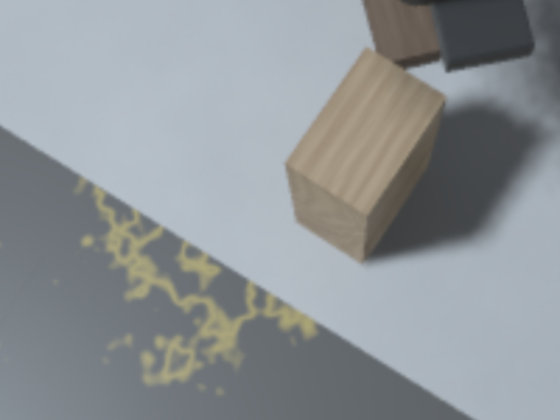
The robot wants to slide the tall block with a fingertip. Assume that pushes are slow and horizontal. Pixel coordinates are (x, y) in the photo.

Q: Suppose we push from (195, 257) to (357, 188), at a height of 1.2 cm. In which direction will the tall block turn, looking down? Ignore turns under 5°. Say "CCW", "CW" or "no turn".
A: no turn
